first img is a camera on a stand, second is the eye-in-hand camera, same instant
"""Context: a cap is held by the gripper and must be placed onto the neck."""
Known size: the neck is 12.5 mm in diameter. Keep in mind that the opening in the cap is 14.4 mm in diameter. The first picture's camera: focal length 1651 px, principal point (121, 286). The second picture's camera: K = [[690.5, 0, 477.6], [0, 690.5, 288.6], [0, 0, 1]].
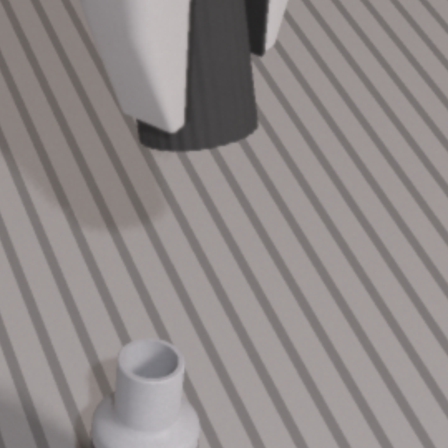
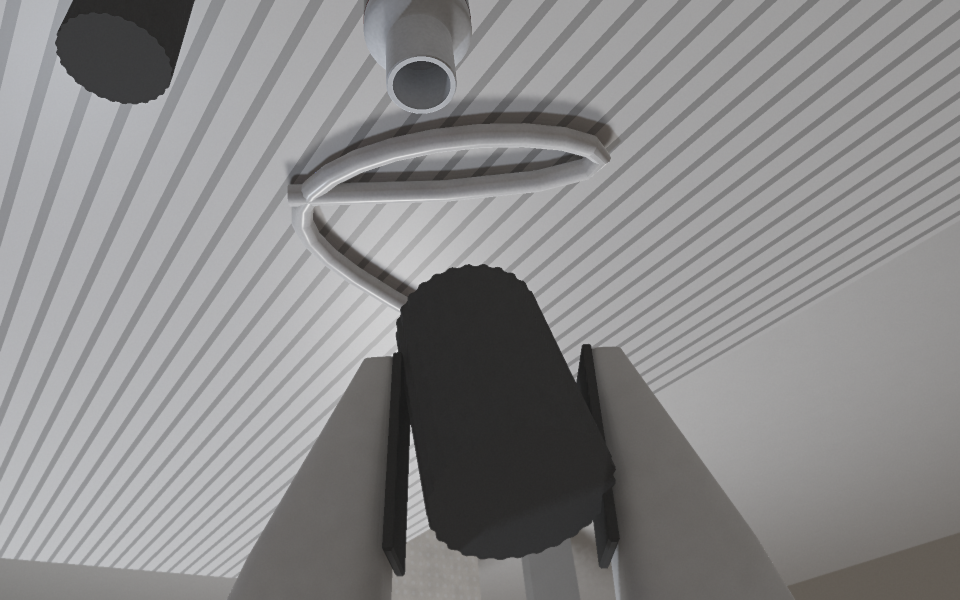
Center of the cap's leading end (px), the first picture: (198, 132)
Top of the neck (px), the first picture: (151, 359)
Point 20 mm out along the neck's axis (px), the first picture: (157, 275)
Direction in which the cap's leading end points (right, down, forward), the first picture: [0.14, 0.91, 0.38]
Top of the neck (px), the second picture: (421, 86)
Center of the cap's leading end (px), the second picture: (467, 326)
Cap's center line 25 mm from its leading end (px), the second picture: (511, 461)
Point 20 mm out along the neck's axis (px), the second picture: (426, 163)
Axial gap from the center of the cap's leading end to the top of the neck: 50 mm
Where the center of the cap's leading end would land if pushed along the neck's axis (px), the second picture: (445, 99)
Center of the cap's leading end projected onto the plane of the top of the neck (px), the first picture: (177, 355)
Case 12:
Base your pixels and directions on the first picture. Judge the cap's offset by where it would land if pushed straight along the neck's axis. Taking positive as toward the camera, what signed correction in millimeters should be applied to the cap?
+2 mm
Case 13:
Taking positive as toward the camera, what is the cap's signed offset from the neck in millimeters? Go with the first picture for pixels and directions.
-2 mm
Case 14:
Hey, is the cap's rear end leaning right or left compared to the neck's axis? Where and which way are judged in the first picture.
Left
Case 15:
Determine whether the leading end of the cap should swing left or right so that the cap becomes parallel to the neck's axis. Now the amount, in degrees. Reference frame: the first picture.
Left, 12 deg
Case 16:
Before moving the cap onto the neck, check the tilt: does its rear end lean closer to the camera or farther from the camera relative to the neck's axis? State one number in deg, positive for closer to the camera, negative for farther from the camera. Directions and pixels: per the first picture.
-16
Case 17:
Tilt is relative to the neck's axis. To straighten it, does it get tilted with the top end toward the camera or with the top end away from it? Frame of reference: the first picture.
Top toward
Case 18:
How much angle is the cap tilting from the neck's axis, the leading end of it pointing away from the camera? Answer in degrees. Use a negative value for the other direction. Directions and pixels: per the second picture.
19
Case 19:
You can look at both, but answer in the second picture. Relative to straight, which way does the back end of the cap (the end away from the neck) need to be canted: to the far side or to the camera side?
Far side
